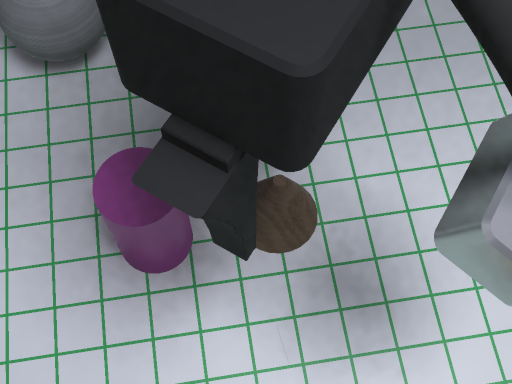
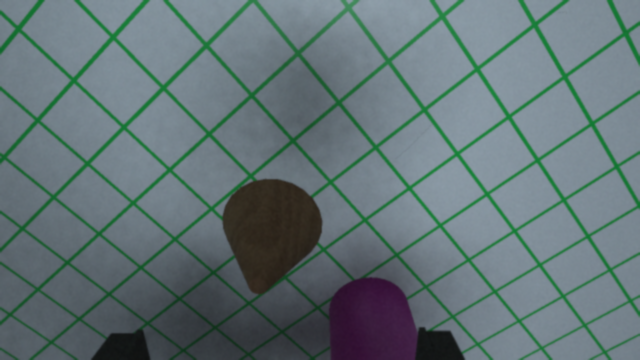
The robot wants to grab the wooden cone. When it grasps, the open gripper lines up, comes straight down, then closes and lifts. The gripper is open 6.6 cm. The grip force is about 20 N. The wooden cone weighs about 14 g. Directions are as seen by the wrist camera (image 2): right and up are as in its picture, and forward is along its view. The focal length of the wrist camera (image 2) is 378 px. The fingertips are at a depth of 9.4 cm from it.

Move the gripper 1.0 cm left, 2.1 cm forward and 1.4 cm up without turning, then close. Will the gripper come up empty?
Yes

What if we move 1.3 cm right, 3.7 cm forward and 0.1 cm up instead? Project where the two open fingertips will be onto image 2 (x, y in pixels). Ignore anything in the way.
(236, 302) and (427, 300)
